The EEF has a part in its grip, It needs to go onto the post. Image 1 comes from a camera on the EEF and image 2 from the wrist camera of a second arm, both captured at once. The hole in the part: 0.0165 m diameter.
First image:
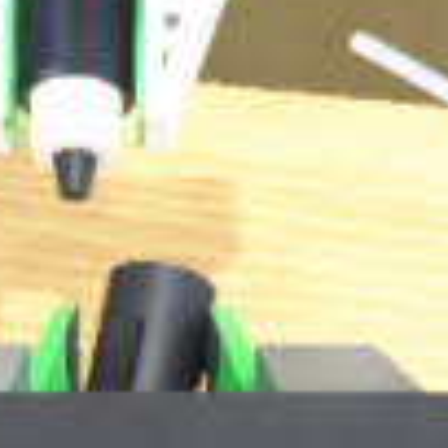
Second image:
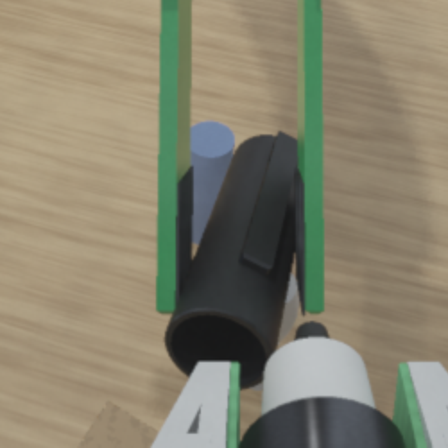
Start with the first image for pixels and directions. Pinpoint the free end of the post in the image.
(74, 196)
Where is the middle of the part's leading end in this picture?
(163, 282)
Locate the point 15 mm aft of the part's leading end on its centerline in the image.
(147, 364)
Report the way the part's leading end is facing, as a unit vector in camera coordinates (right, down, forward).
[0.18, -0.95, 0.26]
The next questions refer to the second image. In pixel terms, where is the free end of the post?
(311, 332)
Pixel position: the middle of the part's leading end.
(218, 352)
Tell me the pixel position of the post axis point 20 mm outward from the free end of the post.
(303, 235)
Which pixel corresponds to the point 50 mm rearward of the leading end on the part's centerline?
(270, 170)
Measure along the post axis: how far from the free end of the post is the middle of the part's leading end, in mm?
9 mm
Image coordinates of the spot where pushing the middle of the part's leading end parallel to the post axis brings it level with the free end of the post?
(214, 404)
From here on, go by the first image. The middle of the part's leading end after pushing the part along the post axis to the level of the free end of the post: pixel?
(163, 232)
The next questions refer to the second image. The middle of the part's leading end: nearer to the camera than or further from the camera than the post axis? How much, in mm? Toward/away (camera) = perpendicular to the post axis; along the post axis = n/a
further, 15 mm
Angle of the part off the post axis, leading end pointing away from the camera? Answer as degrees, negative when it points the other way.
1
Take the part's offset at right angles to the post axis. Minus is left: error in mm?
-14 mm
